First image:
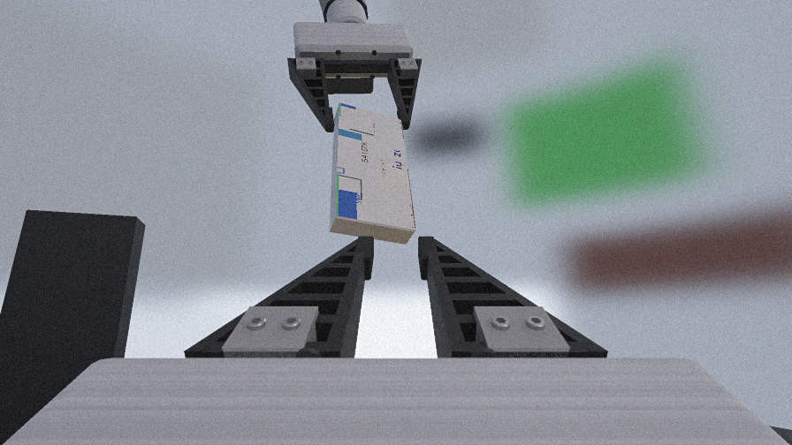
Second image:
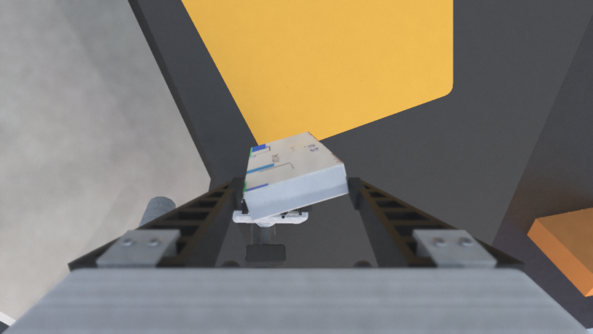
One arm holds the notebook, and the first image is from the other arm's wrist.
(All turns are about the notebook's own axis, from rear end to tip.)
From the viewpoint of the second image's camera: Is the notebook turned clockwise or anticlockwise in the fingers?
Anticlockwise

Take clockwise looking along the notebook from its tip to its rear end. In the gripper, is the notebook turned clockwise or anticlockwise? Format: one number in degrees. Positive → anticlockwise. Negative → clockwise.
-15

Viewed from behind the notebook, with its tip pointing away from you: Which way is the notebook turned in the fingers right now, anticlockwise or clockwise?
Anticlockwise
